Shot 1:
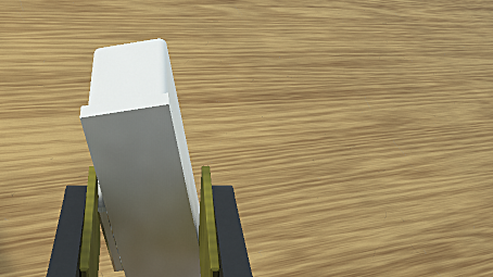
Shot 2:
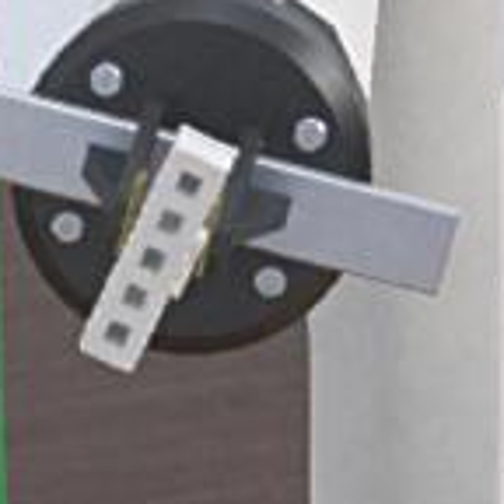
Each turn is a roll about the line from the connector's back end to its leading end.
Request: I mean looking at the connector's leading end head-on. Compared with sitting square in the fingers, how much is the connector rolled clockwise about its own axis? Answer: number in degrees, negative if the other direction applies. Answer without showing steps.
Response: 10.6
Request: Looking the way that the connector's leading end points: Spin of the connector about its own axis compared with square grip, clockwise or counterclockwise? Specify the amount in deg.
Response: counterclockwise, 10.6°
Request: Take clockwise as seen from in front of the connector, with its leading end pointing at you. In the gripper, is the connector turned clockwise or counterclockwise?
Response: clockwise
